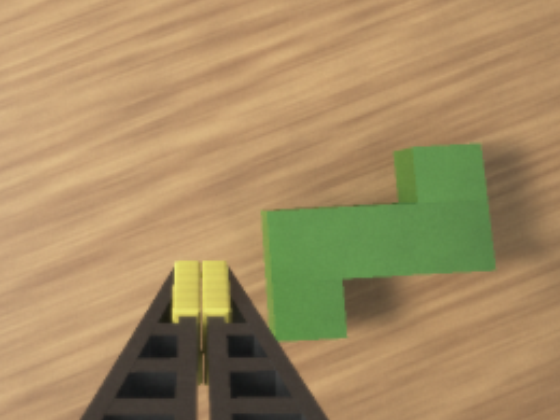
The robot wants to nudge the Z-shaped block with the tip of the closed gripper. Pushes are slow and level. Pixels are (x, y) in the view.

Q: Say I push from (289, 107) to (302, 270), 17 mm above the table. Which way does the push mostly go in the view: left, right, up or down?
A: down

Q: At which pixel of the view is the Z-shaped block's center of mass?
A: (371, 238)

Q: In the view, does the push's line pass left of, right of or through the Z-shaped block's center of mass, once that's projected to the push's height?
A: Left of it

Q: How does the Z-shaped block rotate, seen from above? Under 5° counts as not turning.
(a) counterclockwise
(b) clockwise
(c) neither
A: a
